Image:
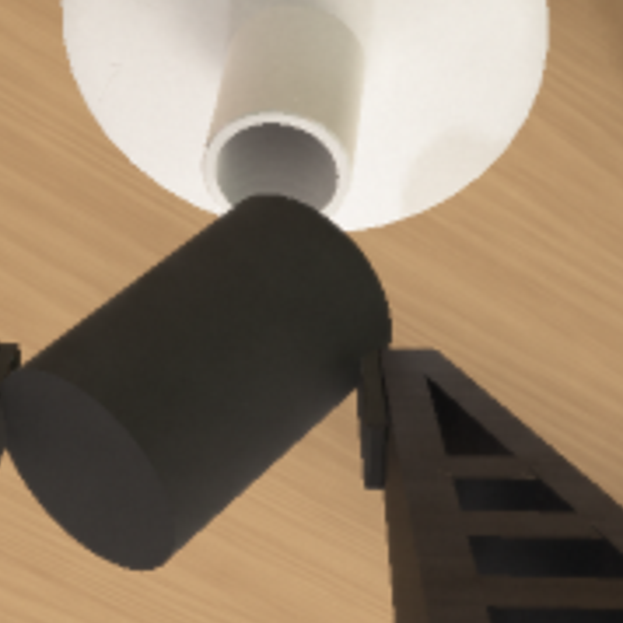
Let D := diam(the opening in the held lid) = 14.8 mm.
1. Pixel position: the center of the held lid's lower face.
x=305, y=288

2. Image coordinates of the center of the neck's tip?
x=276, y=175

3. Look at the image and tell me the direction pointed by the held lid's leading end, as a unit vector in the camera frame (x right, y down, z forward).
[0.63, -0.54, 0.56]

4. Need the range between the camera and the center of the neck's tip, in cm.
14.4 cm

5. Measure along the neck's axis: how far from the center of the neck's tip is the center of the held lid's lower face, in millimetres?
14.9 mm

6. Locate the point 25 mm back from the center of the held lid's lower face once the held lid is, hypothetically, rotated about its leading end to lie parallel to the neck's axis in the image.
x=270, y=518

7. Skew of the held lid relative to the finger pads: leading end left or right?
right

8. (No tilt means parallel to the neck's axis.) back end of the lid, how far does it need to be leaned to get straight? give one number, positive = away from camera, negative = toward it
-4°

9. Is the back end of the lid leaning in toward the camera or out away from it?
away

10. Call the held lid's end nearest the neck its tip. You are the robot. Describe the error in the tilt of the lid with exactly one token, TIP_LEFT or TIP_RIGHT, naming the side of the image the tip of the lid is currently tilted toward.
TIP_RIGHT
